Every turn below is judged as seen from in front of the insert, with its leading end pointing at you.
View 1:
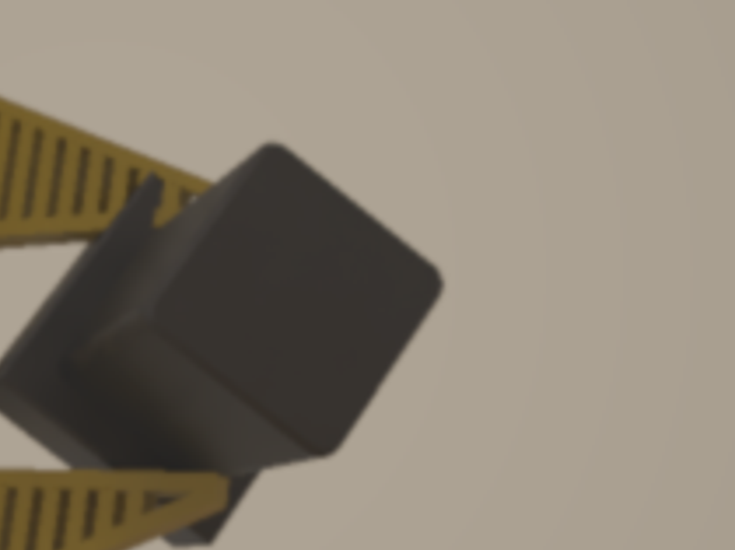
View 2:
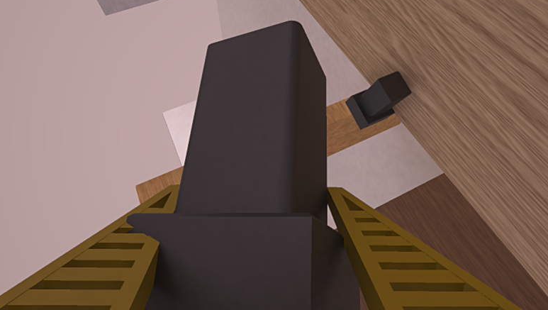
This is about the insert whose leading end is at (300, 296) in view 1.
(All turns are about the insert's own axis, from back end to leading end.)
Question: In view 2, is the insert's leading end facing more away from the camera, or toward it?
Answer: Away

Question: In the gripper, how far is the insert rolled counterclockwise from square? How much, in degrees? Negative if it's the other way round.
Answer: -28
